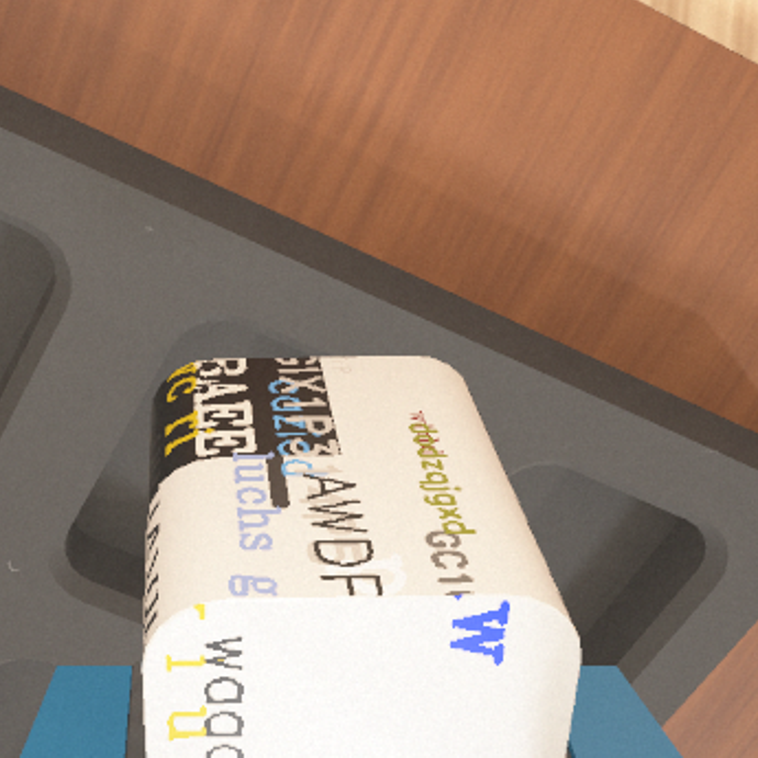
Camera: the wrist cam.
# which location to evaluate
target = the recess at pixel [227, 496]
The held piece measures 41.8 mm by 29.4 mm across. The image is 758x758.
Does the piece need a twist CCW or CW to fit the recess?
It needs a 27° twist CW.
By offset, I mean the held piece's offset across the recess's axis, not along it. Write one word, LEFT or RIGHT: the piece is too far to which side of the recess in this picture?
RIGHT
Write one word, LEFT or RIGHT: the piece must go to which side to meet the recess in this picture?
LEFT
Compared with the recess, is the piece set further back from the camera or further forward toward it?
Further forward
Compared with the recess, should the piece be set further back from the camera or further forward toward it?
Further back
